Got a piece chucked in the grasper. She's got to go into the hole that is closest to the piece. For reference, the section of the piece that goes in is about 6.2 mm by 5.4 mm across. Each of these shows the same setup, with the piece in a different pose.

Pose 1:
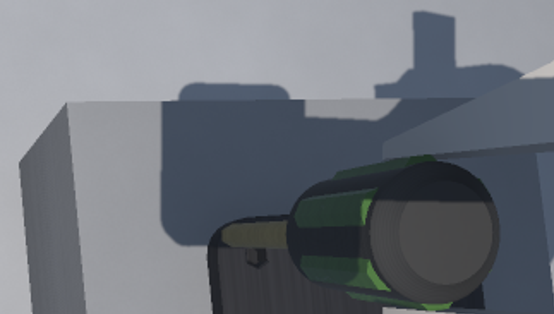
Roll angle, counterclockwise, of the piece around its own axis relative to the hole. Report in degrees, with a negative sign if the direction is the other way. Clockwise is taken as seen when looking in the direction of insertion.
-5
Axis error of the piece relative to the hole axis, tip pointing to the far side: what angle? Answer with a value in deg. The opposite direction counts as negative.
8
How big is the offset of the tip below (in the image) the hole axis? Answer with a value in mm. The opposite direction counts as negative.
-6.9
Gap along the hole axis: 3.6 mm

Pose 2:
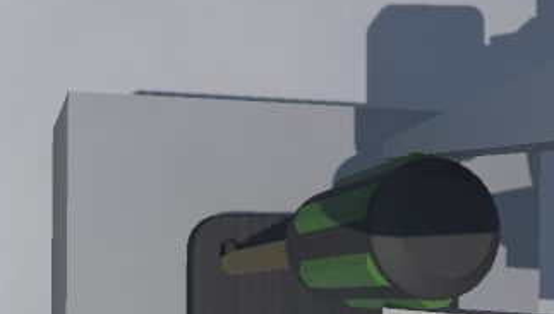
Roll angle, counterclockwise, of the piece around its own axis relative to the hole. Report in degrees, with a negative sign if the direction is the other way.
-2
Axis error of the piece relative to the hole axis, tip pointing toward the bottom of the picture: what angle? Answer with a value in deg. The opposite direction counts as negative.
4
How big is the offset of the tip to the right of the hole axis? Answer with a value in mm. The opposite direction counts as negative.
-5.6
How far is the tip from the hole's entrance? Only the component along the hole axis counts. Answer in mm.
Hard to tell when looking along the axis: roughly 13 to 40 mm. A look from the side would settle it.

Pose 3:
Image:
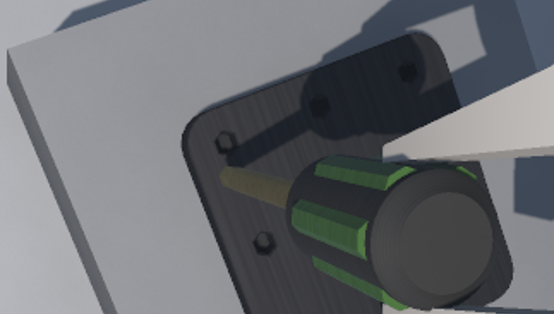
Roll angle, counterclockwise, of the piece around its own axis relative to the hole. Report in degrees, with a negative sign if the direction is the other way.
1
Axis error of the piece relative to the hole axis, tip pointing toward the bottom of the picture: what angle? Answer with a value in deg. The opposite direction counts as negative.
-4
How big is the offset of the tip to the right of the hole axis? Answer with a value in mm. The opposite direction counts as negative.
-3.8
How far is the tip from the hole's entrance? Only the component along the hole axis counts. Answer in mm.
Hard to tell when looking along the axis: roughly 10 to 37 mm. A look from the side would settle it.

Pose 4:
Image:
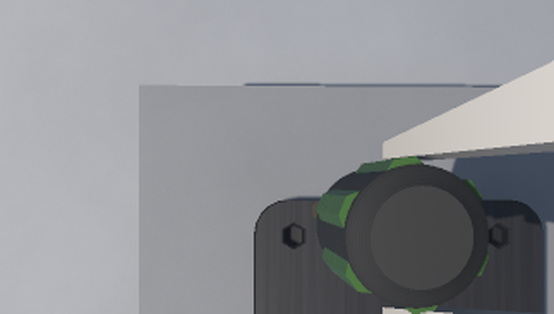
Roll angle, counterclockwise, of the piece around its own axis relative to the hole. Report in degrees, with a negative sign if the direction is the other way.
0
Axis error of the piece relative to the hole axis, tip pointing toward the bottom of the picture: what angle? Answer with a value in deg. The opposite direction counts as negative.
-4
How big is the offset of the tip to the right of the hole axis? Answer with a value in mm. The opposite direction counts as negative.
6.5
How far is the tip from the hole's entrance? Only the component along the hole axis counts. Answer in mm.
Hard to tell when looking along the axis: roughly 11 to 38 mm. A look from the side would settle it.

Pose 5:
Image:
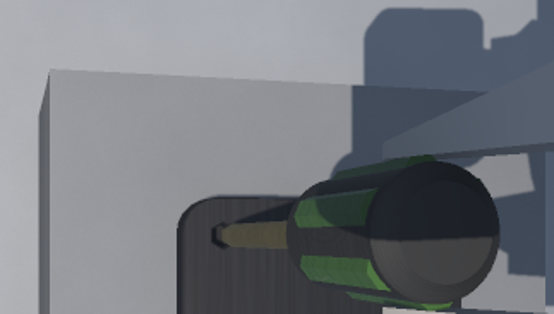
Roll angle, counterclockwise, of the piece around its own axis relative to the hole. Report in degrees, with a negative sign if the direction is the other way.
0
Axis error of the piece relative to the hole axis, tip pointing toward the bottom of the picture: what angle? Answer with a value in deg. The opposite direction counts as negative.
0
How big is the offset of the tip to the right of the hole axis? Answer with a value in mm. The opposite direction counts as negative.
0.0
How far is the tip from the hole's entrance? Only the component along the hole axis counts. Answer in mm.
Hard to tell when looking along the axis: roughly 2 to 28 mm. A look from the side would settle it.

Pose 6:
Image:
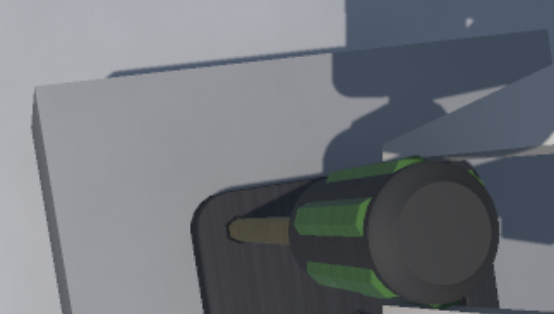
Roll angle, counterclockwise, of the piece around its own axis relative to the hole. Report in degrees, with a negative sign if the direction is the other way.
0
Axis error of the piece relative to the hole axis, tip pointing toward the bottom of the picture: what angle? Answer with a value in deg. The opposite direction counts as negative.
-1
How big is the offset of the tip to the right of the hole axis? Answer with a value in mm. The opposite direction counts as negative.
-0.2
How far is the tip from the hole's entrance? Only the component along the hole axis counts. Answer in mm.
Hard to tell when looking along the axis: roughly 0 to 18 mm. A look from the side would settle it.

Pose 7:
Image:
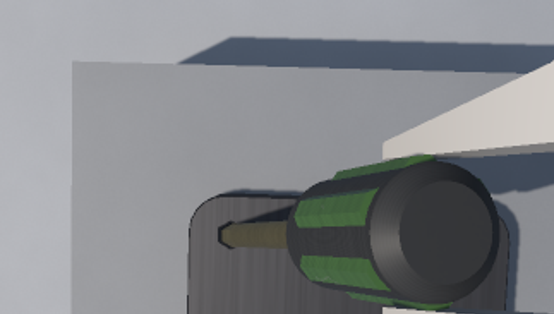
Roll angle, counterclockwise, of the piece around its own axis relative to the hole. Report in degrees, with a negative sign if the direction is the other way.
1
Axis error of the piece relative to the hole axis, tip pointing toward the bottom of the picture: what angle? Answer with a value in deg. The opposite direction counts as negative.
7
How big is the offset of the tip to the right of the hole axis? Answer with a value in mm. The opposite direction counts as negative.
0.3
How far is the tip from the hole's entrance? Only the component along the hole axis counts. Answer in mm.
Hard to tell when looking along the axis: roughly 0 to 19 mm. A look from the side would settle it.

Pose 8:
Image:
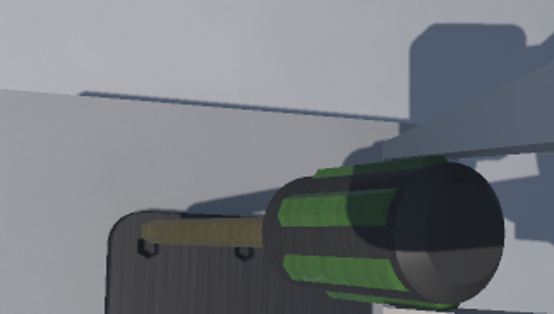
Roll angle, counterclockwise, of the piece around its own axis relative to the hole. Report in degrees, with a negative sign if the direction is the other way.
2
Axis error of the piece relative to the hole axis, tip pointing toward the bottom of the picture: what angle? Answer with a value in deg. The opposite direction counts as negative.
0
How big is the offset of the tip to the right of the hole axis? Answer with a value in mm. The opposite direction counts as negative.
-5.8
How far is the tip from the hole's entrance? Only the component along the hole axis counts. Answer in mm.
Hard to tell when looking along the axis: roughly 33 to 61 mm. A look from the side would settle it.
